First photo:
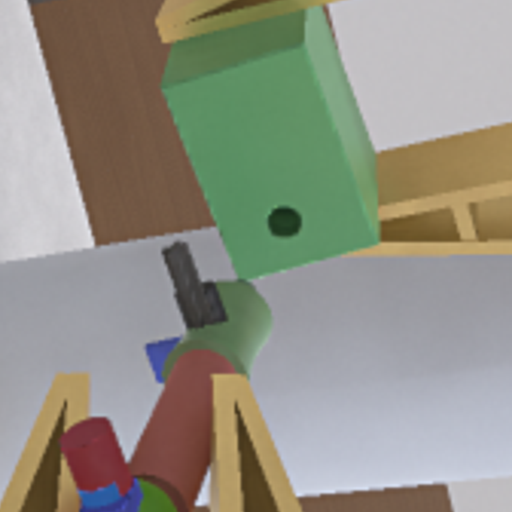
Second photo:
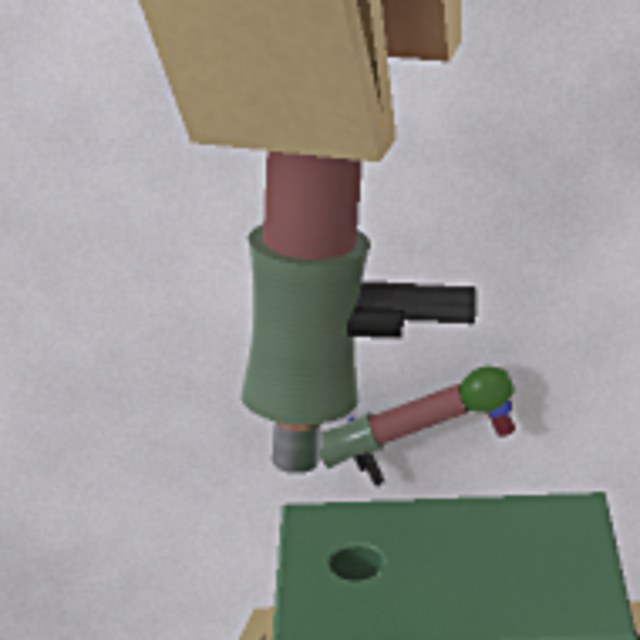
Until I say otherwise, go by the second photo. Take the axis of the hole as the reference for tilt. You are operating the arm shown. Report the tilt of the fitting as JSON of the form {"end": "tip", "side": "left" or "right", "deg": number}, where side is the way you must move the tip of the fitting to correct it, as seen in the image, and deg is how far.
{"end": "tip", "side": "right", "deg": 6}

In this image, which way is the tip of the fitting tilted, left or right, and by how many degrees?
Left, 6 degrees

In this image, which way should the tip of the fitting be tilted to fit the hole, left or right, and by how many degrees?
Right, 6 degrees

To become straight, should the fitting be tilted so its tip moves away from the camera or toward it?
It should be tilted so its tip moves away from the camera.

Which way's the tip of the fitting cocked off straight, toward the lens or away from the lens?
Toward

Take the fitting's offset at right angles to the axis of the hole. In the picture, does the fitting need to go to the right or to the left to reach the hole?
It needs to go to the right.

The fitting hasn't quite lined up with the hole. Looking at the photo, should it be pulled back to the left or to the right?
It should be pulled back to the right.

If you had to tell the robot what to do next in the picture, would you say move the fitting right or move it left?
I'd say move it right.

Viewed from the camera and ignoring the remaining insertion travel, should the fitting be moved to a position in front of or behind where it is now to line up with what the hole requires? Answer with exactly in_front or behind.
in_front

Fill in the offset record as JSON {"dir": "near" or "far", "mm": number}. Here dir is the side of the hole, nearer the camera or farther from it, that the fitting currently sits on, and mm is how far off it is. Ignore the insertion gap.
{"dir": "far", "mm": 6}
